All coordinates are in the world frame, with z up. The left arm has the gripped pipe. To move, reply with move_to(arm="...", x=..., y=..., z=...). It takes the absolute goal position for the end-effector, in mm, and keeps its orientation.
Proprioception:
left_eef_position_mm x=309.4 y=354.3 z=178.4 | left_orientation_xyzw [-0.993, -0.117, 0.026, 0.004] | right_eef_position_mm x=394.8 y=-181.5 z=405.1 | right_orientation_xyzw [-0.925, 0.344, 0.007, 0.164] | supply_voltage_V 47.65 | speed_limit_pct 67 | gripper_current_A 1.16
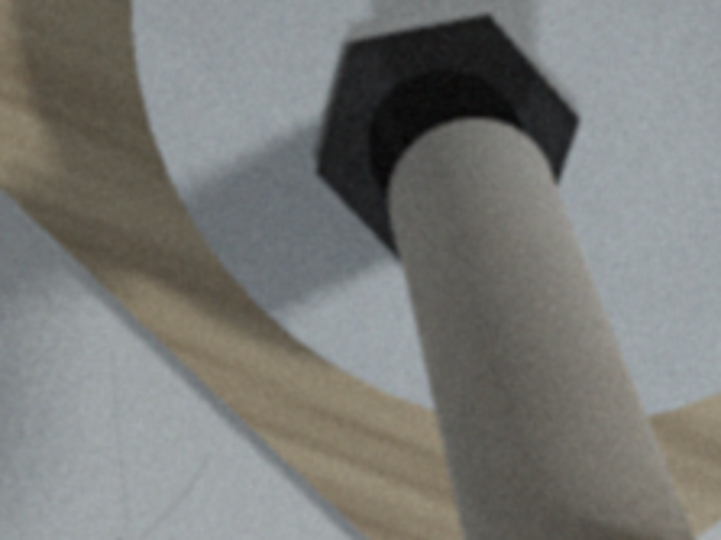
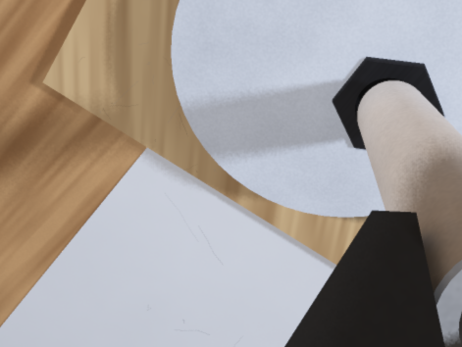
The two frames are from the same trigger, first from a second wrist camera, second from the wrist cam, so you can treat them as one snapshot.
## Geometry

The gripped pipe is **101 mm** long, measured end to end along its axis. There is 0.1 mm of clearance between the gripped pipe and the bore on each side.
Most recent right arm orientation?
[-0.925, 0.344, 0.007, 0.164]

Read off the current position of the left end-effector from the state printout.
x=309.4 y=354.3 z=178.4
